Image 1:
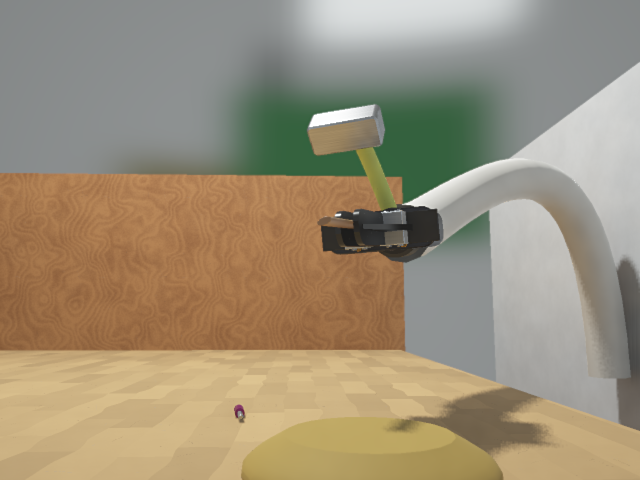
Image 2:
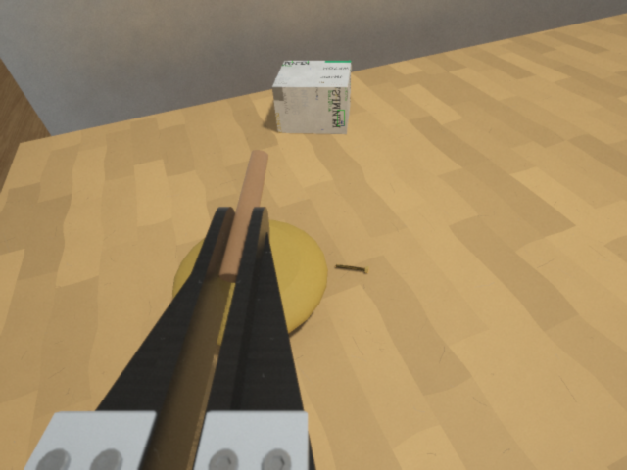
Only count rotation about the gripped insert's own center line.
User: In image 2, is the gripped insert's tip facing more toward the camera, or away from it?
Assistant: Away
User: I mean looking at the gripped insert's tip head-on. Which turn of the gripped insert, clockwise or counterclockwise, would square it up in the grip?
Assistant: Clockwise
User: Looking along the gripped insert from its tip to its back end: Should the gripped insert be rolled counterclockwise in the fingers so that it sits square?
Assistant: No
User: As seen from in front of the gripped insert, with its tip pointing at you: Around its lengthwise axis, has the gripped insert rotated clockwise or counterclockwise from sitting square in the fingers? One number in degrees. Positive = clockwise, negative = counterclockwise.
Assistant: -14
